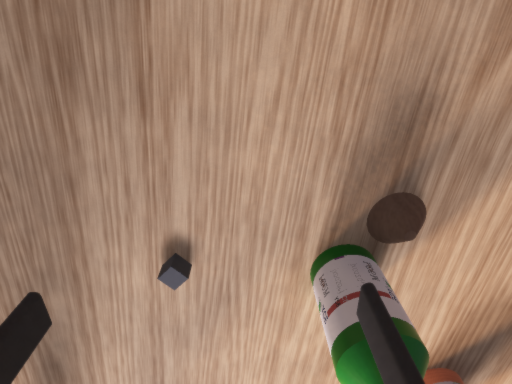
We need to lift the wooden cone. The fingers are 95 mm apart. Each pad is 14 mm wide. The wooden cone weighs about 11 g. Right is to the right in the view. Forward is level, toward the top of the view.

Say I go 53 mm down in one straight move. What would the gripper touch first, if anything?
Nothing
